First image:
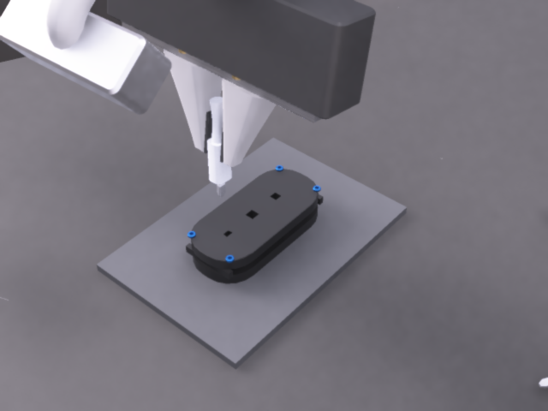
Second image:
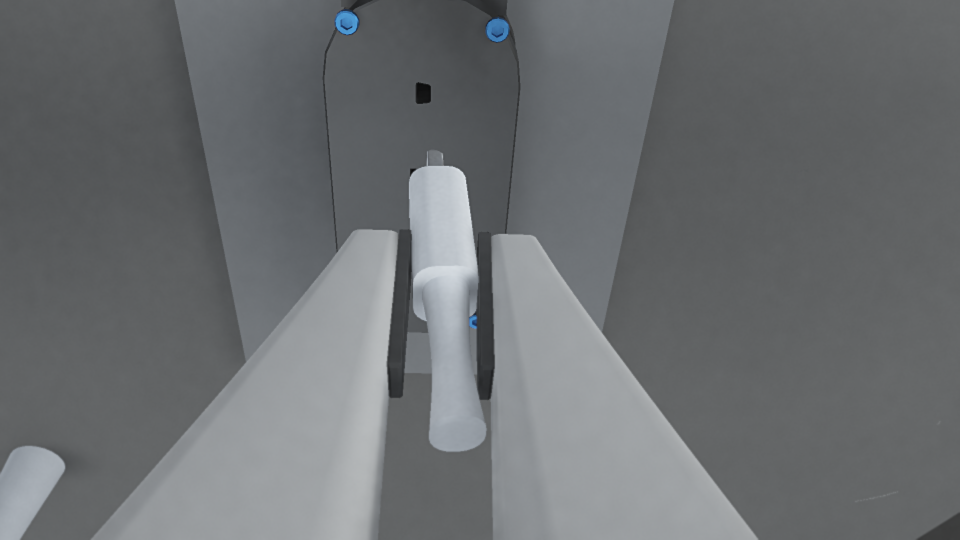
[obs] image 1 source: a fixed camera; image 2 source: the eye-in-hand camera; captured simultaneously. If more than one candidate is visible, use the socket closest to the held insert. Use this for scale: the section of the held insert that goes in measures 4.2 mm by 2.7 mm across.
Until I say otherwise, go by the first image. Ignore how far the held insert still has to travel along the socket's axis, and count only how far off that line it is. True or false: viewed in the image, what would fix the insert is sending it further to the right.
True

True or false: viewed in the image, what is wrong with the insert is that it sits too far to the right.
False

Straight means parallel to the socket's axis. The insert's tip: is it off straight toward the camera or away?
Toward, by 8°.

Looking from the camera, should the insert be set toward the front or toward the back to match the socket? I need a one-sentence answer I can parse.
It should be set toward the front.

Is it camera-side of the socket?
No.

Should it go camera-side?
Yes.
